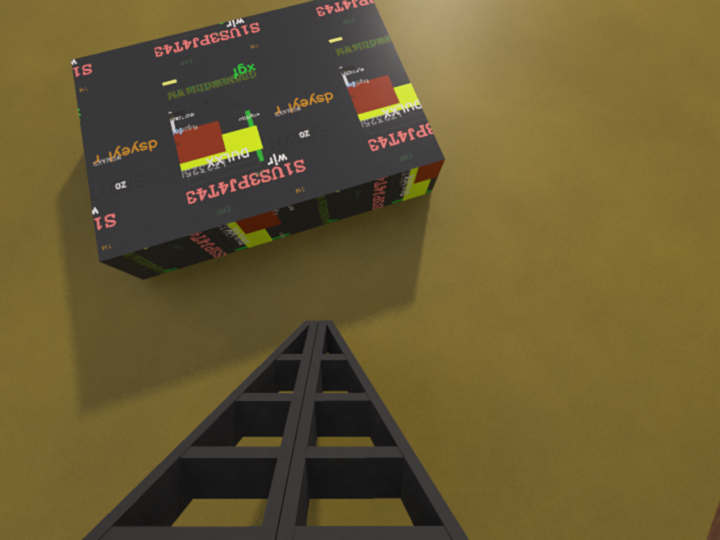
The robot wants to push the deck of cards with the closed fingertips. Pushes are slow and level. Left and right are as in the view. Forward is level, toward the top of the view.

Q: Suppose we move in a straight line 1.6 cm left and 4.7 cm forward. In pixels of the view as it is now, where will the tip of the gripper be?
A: [268, 169]

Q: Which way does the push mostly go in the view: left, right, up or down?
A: up

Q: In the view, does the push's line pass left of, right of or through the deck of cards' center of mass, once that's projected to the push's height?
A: Through it

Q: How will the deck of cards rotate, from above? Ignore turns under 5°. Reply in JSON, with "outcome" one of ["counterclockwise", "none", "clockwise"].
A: {"outcome": "none"}

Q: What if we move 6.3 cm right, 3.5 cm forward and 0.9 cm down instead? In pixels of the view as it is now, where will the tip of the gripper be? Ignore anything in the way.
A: [531, 220]

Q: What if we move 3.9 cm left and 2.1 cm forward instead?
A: [178, 256]
